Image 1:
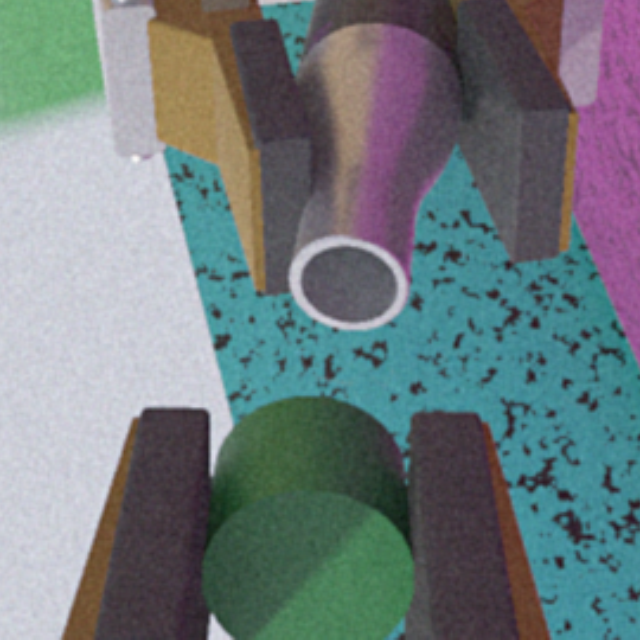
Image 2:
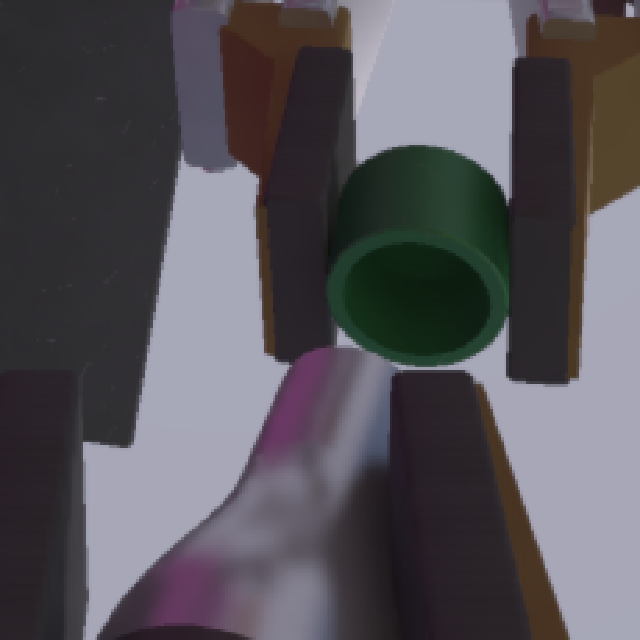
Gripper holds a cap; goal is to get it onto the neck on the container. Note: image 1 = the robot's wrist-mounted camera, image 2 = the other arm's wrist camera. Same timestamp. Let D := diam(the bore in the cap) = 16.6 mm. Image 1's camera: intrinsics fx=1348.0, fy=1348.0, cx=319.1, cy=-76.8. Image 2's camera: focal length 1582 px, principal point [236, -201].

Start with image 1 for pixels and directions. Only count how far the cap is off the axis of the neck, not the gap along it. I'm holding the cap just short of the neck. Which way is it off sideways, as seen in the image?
Left.

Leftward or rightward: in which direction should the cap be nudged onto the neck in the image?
Rightward

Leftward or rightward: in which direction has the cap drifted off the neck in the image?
Leftward

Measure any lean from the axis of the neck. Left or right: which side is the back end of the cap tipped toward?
Right

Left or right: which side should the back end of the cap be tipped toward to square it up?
Left

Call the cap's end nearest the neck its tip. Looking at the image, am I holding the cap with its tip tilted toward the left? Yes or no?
Yes

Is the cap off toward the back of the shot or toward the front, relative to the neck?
Toward the back

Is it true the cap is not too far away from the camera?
No

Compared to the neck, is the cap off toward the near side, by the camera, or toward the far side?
Toward the far side, 4.2 mm.

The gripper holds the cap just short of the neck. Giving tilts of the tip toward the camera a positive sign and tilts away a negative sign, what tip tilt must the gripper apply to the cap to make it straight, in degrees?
+10°
